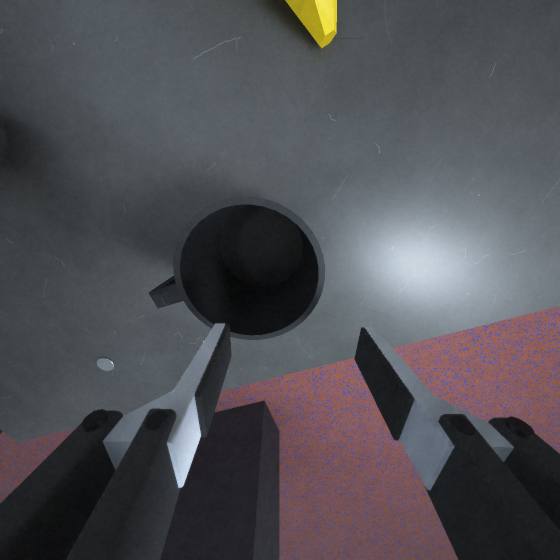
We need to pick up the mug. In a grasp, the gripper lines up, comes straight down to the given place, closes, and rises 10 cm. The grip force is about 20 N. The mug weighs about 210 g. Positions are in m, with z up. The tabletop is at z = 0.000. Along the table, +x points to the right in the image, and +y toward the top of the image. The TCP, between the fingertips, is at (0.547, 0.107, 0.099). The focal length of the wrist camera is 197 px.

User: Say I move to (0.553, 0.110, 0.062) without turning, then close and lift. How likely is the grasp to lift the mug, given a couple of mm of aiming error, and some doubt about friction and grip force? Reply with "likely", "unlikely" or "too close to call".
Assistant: likely

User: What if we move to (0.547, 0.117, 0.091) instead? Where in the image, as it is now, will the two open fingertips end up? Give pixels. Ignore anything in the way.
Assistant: (232, 313) and (354, 317)

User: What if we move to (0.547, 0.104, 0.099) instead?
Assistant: (231, 345) and (356, 348)

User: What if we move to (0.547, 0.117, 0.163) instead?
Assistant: (142, 528) and (497, 531)

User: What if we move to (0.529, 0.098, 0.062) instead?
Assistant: (217, 316) and (308, 319)

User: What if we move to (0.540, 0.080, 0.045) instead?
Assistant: (240, 324) and (318, 326)

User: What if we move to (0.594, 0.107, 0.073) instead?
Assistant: (316, 312) and (415, 315)

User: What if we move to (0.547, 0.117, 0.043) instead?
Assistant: (246, 280) and (330, 283)
